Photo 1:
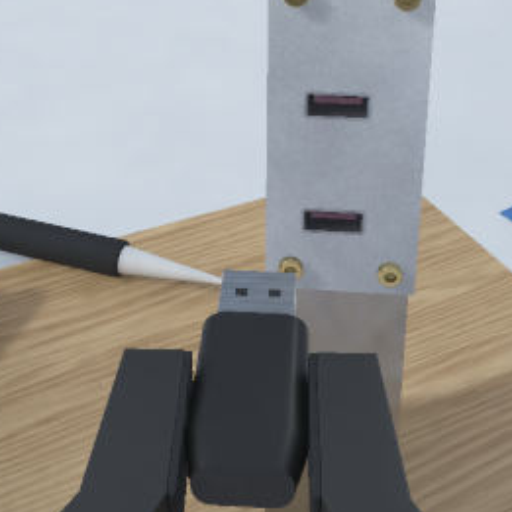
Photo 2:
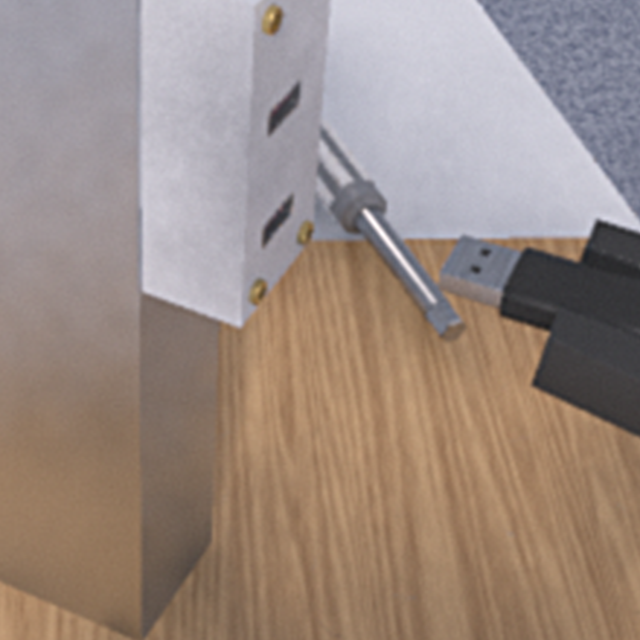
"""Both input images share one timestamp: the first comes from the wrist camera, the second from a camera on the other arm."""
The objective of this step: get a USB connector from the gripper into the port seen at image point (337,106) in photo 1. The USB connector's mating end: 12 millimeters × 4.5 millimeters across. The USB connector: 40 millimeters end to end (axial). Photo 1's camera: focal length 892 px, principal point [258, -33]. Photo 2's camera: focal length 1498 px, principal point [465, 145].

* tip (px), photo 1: [259, 282]
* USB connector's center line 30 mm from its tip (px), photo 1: [247, 425]
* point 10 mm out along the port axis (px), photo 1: [337, 130]
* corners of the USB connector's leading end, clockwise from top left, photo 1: [223, 268], [296, 271], [296, 295], [223, 292]
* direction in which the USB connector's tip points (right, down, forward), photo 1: [0.06, -0.30, 0.95]
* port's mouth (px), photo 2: [284, 108]
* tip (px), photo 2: [449, 261]
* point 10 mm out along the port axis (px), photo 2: [332, 123]
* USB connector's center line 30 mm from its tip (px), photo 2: [608, 310]
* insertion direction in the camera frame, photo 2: [-0.93, -0.30, 0.23]
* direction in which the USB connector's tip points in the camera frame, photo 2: [-0.94, -0.27, 0.22]
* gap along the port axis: 40 mm
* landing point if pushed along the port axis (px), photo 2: [251, 193]
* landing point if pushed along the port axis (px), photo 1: [276, 156]
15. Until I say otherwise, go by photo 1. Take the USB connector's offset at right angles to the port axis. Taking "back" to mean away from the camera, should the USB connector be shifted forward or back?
forward
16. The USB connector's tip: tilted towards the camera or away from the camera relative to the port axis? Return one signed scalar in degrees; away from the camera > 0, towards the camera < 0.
1
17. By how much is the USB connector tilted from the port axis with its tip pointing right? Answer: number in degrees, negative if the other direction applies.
-2
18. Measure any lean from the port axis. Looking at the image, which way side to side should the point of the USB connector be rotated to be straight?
Right
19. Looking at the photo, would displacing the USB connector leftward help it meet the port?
No
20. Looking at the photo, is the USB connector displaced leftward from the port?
Yes
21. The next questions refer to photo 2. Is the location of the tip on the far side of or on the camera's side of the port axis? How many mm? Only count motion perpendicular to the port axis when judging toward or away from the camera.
camera's side, 2 mm
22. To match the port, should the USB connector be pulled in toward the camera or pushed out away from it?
Pushed out
